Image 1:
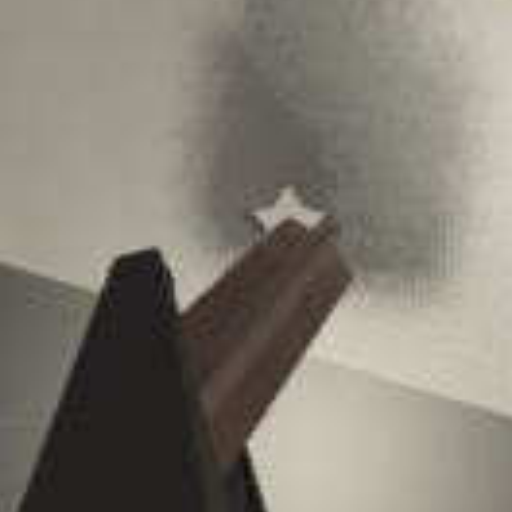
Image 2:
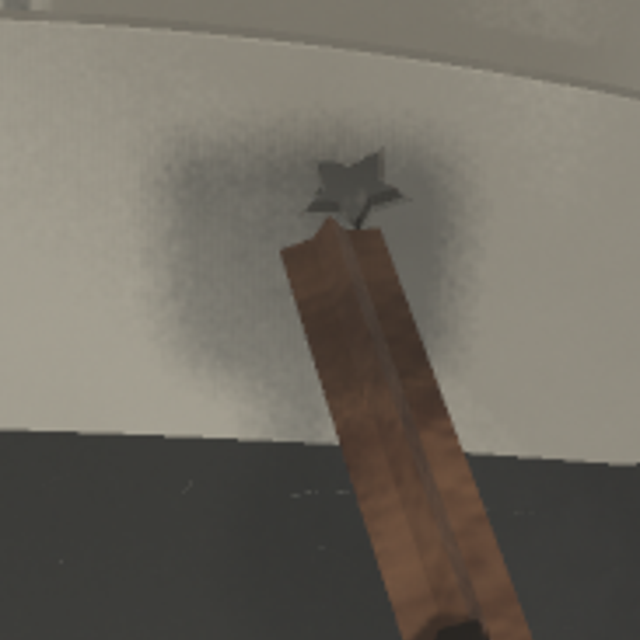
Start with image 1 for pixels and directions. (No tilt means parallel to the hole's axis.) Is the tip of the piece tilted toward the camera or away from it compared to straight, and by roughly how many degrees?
Away from the camera, 15°
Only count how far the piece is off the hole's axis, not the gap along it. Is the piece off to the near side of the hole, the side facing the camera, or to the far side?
near
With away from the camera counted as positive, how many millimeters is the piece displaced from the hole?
-1.3 mm
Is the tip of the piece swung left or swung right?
It's swung right.
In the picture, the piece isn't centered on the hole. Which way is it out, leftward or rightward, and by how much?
Rightward, 4.5 mm
